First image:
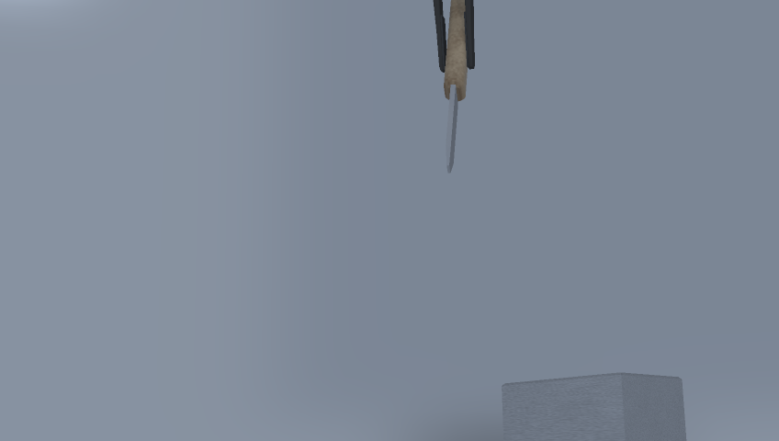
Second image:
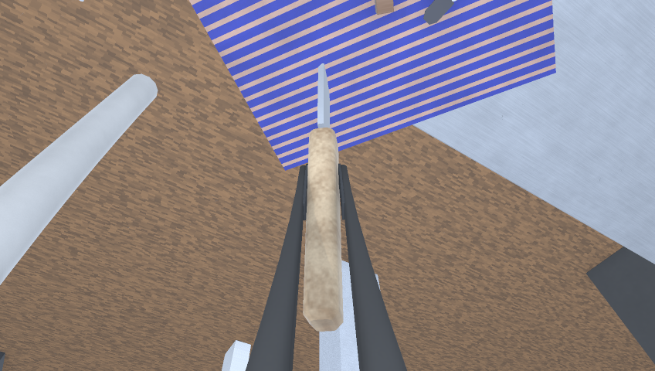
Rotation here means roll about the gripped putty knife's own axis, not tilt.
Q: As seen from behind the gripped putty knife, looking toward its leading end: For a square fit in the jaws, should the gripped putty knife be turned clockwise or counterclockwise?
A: Clockwise

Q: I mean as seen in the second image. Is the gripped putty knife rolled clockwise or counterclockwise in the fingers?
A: Counterclockwise

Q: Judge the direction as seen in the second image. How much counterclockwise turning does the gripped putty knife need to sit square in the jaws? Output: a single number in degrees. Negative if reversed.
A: -9
